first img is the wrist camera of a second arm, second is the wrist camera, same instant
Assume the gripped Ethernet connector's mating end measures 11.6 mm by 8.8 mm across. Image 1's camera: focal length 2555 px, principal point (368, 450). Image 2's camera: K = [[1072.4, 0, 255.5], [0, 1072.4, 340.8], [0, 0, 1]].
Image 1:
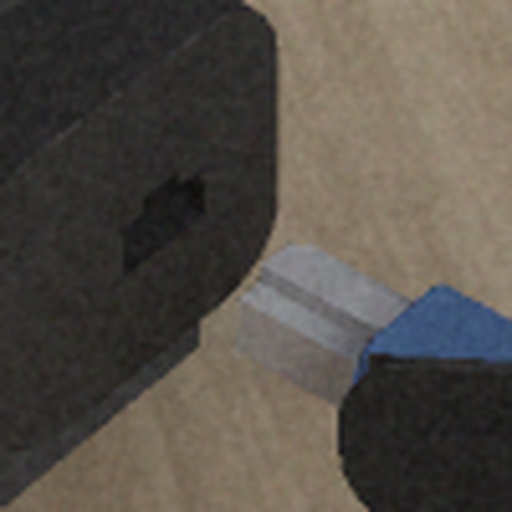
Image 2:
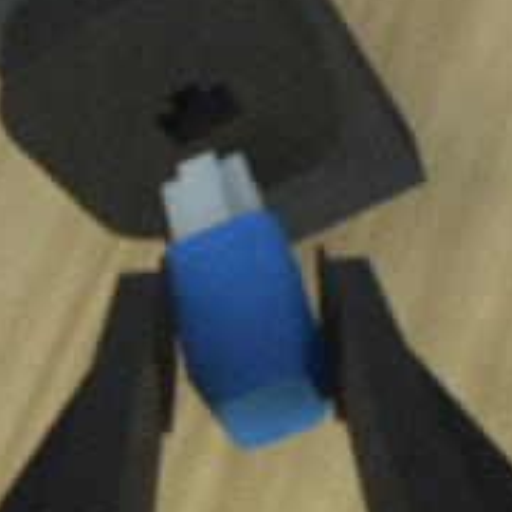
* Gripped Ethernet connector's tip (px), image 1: (269, 295)
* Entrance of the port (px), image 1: (163, 222)
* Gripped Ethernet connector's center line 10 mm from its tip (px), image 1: (351, 340)
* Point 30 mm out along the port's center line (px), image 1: (386, 373)
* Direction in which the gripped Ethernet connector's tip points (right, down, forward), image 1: [-0.82, -0.46, 0.35]
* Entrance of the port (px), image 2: (200, 115)
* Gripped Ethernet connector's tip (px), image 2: (209, 184)
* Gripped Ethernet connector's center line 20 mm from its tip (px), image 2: (237, 286)
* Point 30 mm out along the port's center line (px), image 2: (221, 265)
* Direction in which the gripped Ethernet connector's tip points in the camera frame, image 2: [-0.20, -0.74, 0.64]
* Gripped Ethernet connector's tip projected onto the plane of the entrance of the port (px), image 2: (200, 116)
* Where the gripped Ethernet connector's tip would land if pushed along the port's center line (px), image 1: (163, 223)

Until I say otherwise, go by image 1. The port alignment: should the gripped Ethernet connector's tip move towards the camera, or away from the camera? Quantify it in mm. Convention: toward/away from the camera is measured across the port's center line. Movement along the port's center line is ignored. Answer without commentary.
0.0 mm

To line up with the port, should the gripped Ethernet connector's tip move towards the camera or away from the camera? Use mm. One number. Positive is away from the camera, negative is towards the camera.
0.0

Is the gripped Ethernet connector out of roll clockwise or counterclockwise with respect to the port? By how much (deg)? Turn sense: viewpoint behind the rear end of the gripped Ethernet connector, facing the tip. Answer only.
10.2° clockwise
